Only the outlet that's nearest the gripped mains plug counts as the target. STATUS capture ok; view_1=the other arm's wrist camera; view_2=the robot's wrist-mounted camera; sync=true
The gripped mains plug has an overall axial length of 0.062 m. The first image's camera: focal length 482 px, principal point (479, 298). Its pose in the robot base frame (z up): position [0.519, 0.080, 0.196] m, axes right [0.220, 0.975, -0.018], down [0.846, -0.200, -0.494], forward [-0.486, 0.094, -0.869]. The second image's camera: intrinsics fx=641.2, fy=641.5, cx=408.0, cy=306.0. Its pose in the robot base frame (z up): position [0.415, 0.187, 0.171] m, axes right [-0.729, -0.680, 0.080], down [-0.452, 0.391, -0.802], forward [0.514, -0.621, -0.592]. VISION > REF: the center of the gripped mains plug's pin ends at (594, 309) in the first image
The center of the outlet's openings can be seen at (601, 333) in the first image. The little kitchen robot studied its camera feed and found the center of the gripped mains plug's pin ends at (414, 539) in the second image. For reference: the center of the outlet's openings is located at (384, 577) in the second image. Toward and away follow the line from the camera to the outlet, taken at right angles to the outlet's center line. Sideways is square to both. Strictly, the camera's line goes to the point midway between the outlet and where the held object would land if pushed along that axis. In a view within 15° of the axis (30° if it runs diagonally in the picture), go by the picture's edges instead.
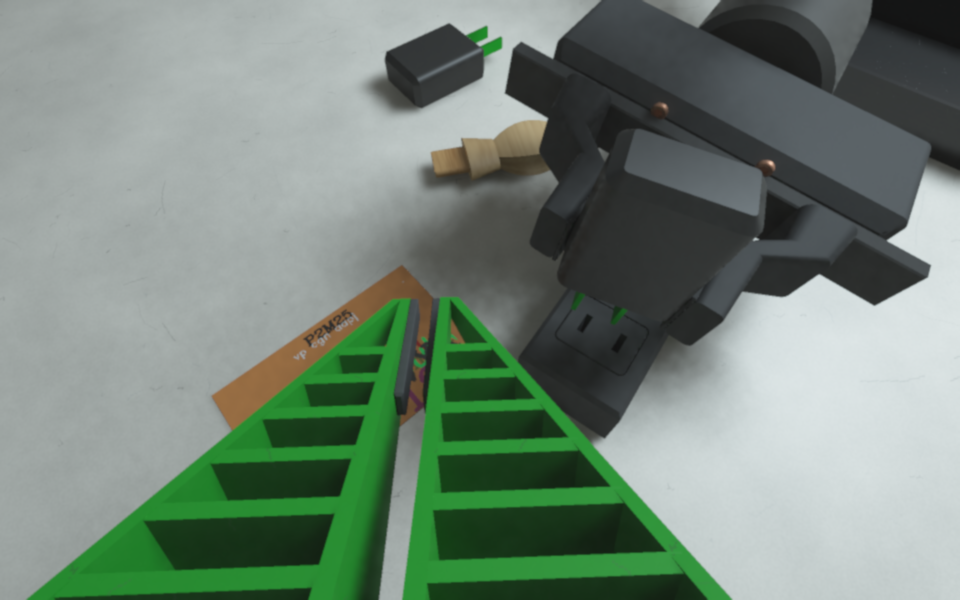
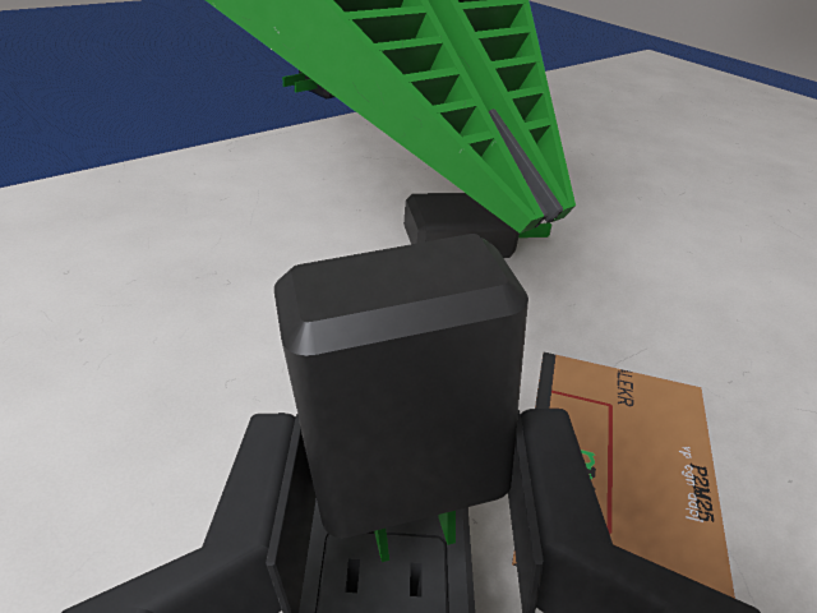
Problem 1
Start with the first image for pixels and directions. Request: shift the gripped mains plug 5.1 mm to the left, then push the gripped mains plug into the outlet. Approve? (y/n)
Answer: No. That move goes the wrong way. Swing the gripped mains plug's rear end 7° to the left, pivoting on its tip. Turn it 15° clockwise, as seen from its rear end. Move the gripped mains plug 5.1 mm to the right. Then guide it straight in.
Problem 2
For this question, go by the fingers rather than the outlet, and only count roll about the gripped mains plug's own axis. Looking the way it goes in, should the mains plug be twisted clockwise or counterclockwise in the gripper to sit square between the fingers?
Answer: It should be twisted clockwise in the gripper.
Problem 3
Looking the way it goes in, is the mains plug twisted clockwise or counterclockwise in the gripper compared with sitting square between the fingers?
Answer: It's twisted counterclockwise in the gripper.
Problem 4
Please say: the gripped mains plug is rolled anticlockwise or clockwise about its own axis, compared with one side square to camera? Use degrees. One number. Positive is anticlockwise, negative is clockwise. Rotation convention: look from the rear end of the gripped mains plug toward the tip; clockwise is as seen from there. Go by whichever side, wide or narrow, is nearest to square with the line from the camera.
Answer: +17
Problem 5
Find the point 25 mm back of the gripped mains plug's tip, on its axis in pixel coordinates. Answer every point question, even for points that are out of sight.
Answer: (624, 267)
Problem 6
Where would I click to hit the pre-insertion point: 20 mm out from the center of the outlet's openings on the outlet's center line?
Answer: (615, 303)
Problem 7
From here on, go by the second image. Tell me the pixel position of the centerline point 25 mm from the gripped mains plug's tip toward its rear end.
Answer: (409, 455)
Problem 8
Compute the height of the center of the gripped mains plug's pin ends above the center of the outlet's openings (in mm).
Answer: 12.5 mm
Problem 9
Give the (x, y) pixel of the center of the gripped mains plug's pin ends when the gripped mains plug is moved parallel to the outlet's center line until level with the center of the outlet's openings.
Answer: (409, 575)
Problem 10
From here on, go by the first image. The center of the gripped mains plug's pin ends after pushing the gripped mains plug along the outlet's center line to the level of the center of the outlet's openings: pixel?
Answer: (587, 326)
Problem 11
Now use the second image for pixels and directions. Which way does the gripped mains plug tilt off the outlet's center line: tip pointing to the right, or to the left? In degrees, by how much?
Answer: right, 7°
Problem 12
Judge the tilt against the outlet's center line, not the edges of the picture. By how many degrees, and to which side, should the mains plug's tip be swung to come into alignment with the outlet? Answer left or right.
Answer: 7 degrees, left
